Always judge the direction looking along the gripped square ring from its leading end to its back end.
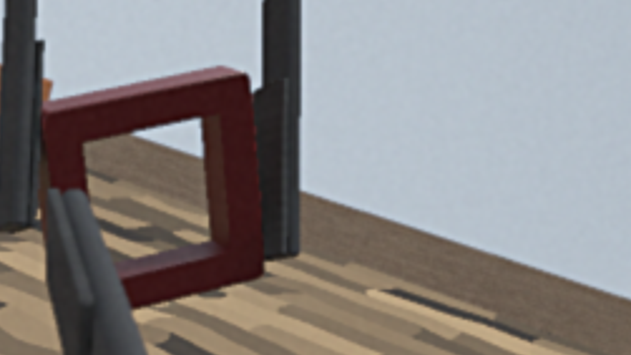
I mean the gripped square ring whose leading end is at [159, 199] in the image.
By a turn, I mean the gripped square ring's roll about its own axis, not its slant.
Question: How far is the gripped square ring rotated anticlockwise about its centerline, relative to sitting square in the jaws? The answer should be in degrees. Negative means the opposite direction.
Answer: 19
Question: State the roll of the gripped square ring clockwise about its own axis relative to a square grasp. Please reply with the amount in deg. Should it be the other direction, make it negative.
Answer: -19
